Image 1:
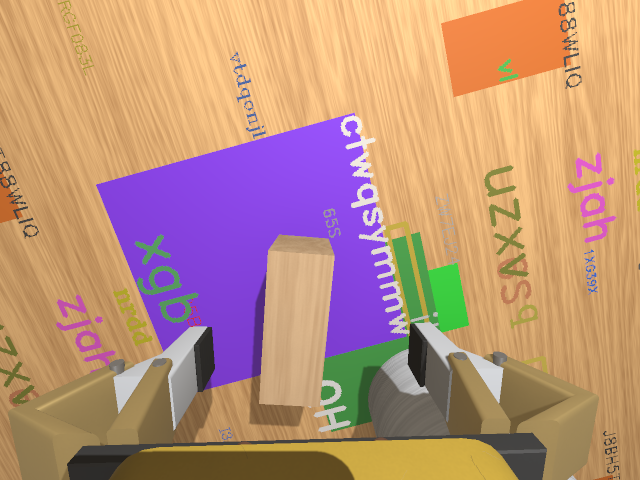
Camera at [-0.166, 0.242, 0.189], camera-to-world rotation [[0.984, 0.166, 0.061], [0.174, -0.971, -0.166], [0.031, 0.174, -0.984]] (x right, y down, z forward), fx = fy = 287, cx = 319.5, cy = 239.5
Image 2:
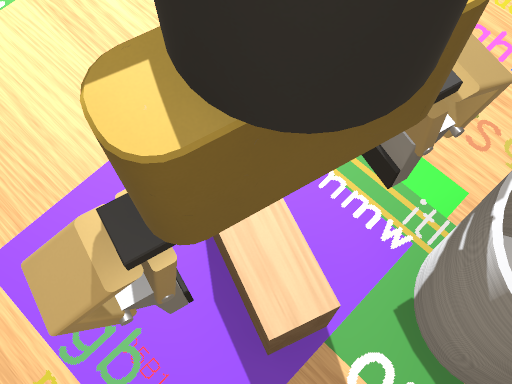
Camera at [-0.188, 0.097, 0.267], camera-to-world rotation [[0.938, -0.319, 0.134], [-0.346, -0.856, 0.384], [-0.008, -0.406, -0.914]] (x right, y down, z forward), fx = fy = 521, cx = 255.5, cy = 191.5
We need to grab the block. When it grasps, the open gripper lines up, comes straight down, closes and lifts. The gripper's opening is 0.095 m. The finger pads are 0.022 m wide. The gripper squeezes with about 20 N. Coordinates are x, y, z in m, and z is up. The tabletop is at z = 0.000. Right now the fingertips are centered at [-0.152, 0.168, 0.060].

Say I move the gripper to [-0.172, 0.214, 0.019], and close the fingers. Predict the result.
It's held firmly, and lifts cleanly.

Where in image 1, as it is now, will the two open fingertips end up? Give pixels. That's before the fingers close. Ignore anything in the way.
[212, 234] and [371, 233]

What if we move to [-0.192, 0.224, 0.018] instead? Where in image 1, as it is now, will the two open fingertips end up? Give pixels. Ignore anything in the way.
[180, 212] and [341, 211]

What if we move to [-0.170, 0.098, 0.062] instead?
[163, 468] and [347, 462]

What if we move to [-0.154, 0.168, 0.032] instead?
[227, 320] and [389, 318]
